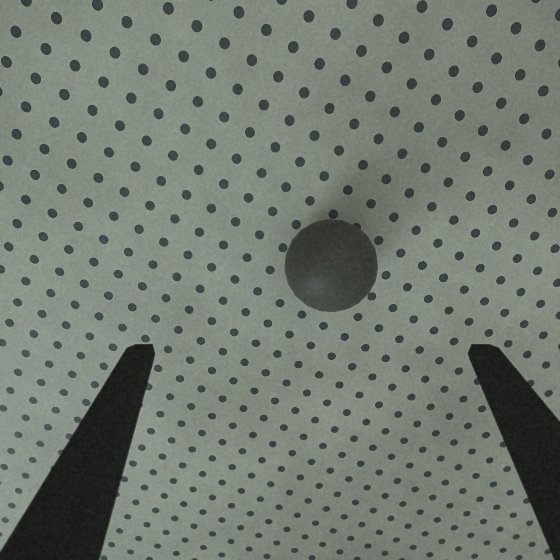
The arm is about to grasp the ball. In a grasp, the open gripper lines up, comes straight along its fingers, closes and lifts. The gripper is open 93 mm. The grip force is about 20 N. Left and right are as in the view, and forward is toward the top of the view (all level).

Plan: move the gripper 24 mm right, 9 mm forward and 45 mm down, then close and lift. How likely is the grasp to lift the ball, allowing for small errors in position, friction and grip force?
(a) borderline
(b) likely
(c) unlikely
a
